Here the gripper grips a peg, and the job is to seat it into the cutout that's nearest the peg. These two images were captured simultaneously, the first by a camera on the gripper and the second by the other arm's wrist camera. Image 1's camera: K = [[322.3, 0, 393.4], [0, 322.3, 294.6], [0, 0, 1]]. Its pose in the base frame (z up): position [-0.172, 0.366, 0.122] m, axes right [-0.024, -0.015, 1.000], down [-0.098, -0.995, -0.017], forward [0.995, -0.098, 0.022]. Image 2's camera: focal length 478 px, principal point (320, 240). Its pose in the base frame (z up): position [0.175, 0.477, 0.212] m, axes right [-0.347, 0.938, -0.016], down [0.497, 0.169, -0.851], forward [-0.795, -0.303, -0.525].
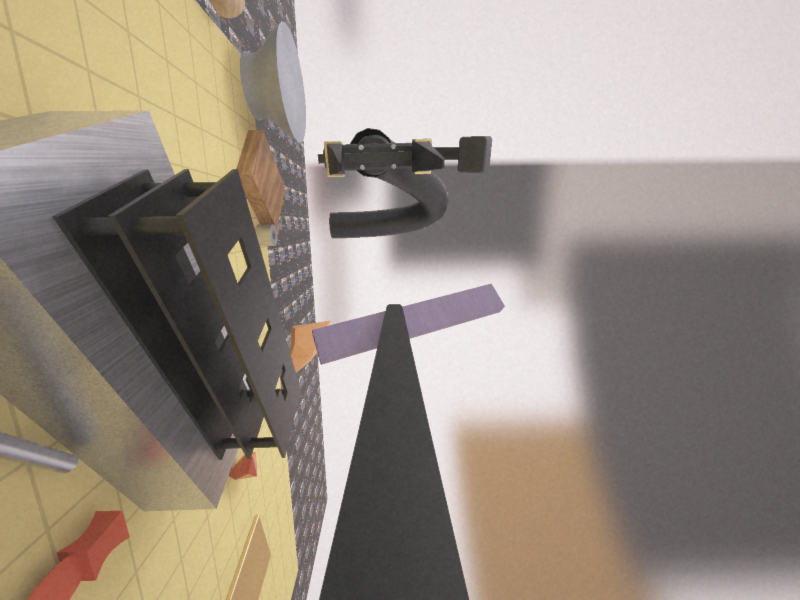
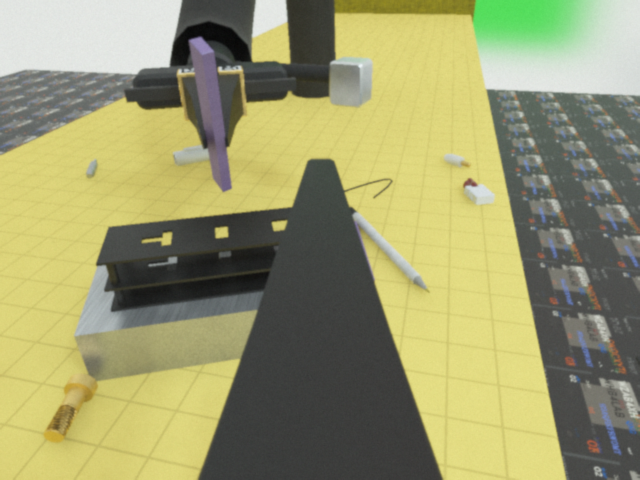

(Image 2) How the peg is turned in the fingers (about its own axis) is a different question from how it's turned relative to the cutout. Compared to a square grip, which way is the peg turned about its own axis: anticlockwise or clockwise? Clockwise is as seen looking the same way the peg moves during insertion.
anticlockwise

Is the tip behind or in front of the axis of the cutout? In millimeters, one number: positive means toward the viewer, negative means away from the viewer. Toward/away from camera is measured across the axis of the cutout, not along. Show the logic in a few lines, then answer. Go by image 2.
Image 2: tip at (222, 184), cutout at (221, 231)
Image 1: tip at (316, 347), cutout at (265, 334)
Let g be the gap along the axis, d the offset away from image 2's camera, and s the offset to the right in image 2
s ≈ 4.3 mm
In image 2 it looks 27.3 mm out along the axis: 0.87 g + 0.5 d = 27.3
In image 1 it looks 19.0 mm out along the axis: 0.94 g - 0.24 d - 0.25 s = 19.0
Solving: g = 24.4 mm, d = 12.1 mm
So: -12.1

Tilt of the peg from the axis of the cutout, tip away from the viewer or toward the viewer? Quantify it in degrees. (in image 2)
away, 21 degrees

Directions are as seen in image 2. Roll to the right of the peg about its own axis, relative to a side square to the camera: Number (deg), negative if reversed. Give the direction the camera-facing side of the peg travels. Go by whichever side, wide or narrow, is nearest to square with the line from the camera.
20

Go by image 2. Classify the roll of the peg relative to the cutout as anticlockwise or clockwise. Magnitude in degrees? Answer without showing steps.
anticlockwise, 22 degrees

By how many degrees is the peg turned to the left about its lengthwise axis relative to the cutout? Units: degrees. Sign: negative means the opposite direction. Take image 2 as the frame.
-22
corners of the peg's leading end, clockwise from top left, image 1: (311, 329), (319, 360), (320, 365), (312, 335)
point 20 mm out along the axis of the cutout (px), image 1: (311, 333)
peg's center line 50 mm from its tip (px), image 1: (427, 316)
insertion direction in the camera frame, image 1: [-1.00, 0.02, -0.02]
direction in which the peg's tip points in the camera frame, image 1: [-0.93, 0.23, -0.30]
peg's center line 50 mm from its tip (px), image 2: (211, 113)
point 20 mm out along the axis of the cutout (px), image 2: (217, 200)
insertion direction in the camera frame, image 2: [0.02, 0.85, 0.52]
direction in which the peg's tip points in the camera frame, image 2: [-0.05, 0.62, 0.79]
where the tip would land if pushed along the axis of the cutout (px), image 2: (227, 220)
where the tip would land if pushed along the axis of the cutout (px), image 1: (254, 348)
